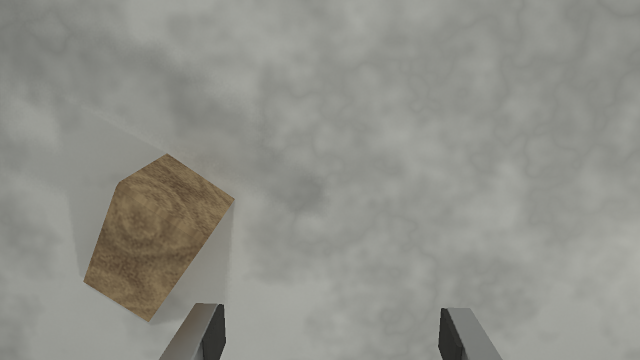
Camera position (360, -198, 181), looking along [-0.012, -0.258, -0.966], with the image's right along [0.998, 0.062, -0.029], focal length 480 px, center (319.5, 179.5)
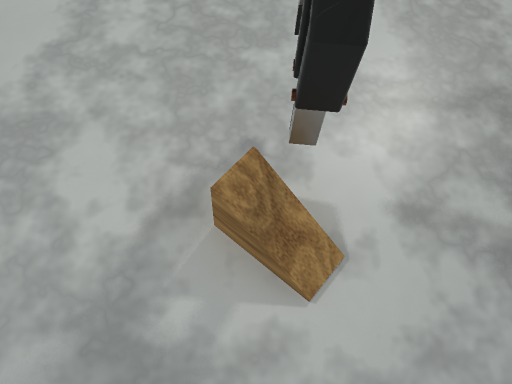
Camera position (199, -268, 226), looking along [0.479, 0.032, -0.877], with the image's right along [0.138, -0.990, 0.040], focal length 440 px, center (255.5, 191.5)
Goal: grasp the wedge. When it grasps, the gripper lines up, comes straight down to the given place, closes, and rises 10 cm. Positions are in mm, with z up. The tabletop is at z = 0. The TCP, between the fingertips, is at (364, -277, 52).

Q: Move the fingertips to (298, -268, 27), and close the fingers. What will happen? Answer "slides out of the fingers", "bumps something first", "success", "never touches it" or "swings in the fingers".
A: slides out of the fingers

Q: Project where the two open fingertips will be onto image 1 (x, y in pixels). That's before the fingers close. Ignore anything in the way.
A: (53, 247) and (237, 250)

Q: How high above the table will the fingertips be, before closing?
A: 27 mm

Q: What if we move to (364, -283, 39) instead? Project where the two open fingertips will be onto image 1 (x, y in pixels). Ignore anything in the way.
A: (233, 317) and (429, 320)

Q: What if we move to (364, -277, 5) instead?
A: (250, 259) and (414, 262)
